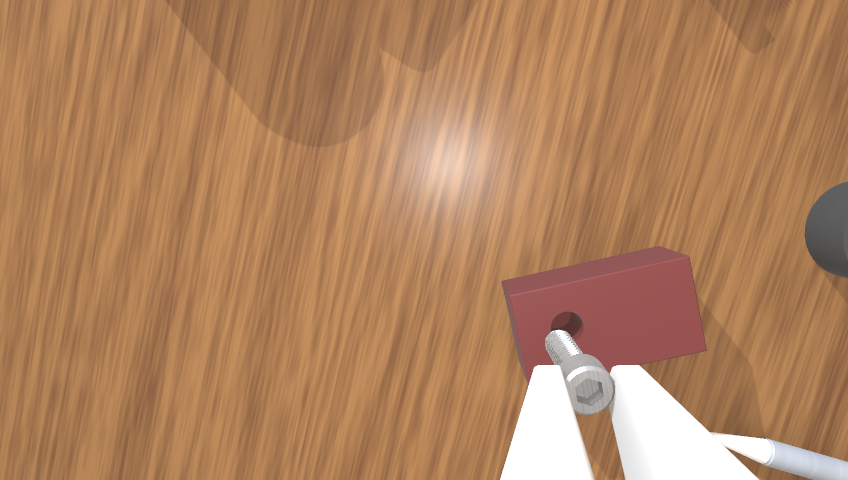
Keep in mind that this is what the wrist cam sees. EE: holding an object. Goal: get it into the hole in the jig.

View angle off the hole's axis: 20°
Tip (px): (558, 342)
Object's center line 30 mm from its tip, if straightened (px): (583, 380)
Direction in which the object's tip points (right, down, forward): [0.00, -0.19, 0.98]
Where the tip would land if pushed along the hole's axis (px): (556, 339)

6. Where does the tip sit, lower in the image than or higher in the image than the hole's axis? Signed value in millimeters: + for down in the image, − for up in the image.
+3.7
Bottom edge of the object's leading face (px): (557, 354)
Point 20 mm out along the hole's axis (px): (584, 348)
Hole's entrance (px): (567, 327)

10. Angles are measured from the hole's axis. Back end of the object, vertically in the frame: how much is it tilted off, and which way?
4°, down

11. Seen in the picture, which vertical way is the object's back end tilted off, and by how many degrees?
Down, 4°

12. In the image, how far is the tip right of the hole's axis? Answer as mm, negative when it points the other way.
-3.0
